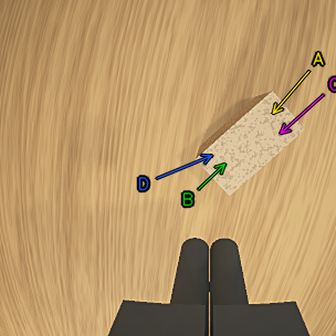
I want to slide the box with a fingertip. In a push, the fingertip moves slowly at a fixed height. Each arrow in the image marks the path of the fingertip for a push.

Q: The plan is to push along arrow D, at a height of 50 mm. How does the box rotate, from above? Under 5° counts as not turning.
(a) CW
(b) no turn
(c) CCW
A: b
